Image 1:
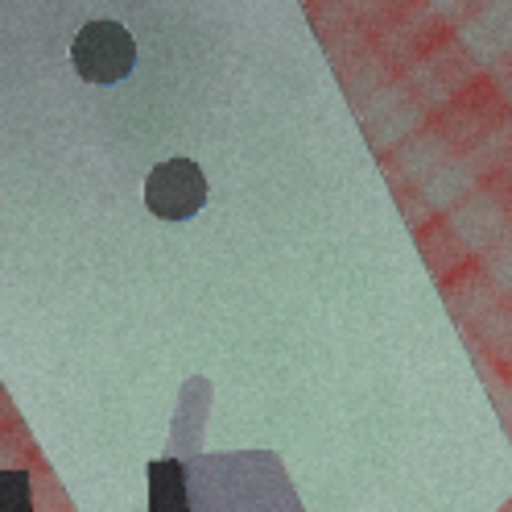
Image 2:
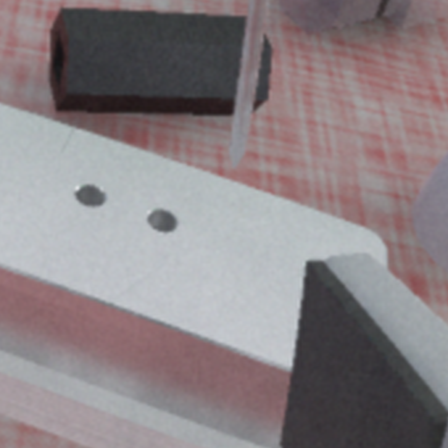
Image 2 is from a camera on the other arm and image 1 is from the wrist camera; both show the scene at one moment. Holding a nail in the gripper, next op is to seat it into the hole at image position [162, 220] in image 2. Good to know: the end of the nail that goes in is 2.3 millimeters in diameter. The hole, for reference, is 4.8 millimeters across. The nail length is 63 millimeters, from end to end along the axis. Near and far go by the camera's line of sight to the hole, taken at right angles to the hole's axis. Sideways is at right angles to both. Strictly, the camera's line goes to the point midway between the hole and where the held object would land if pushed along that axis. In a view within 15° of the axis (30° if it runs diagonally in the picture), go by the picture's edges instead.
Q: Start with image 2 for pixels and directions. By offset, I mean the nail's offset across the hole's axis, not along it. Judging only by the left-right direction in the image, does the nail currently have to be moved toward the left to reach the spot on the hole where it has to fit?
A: Yes

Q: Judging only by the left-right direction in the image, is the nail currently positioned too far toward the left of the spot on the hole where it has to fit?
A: No

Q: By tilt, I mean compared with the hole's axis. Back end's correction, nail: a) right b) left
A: a

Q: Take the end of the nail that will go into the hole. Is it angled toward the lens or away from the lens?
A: Away from the lens

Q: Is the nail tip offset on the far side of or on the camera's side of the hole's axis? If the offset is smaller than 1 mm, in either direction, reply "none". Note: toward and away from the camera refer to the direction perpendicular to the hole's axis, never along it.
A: camera's side

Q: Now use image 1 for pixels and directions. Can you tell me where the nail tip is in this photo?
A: x=200, y=375

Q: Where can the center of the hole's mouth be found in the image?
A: x=175, y=190

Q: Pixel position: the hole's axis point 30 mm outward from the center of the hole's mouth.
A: x=222, y=327

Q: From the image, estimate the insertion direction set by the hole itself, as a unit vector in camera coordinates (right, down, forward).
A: [0.01, -0.34, 0.94]

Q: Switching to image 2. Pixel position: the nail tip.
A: x=234, y=167

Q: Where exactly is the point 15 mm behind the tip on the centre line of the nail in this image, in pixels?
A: x=247, y=86

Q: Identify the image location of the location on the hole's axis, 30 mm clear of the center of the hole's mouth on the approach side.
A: x=211, y=61

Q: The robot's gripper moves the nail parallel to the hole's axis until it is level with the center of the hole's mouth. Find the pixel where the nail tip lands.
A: x=202, y=251

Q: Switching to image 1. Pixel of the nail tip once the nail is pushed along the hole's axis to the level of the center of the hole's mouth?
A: x=177, y=292

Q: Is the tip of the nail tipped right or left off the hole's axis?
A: right

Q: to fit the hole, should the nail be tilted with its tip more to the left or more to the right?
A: left
